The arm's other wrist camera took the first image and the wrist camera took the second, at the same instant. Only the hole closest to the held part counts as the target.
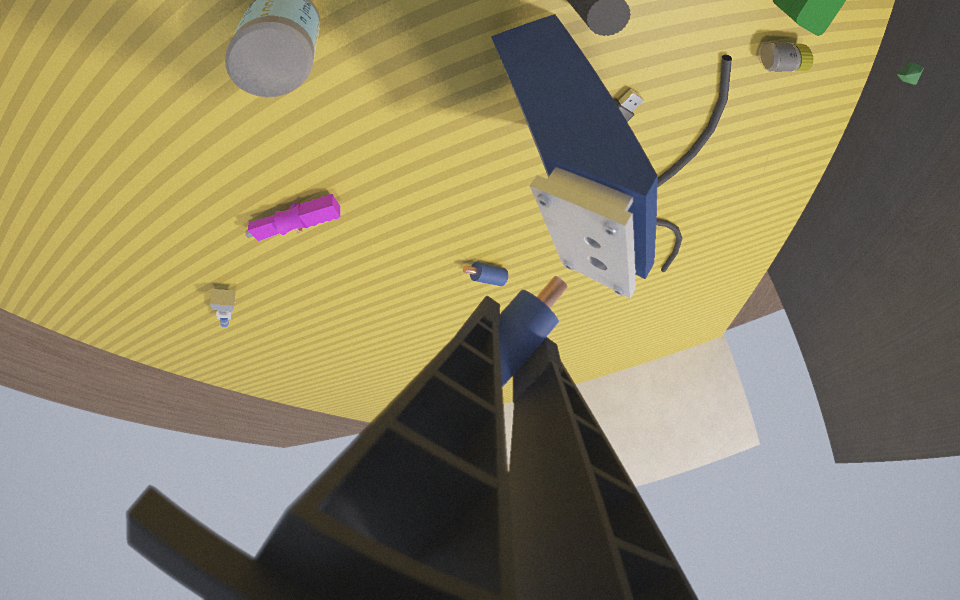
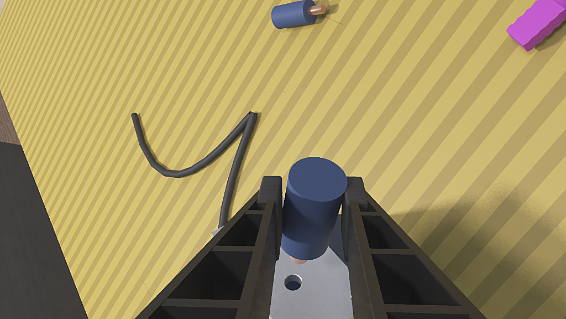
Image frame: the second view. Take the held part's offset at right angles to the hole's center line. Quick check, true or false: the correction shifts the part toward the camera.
False
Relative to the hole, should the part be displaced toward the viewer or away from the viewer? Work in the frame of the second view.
Away from the viewer
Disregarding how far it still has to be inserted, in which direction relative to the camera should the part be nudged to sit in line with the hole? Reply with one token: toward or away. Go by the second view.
away
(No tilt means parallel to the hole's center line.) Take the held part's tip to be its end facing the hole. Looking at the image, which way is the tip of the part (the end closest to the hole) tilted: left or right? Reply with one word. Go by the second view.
left
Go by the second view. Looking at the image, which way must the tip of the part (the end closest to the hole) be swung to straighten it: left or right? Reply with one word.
right
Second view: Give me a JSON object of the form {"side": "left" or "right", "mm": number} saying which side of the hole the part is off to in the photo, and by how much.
{"side": "right", "mm": 2.8}
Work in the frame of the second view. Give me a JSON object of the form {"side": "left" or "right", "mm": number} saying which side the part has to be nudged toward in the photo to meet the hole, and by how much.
{"side": "left", "mm": 2.8}
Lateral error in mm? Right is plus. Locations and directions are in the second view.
2.8 mm
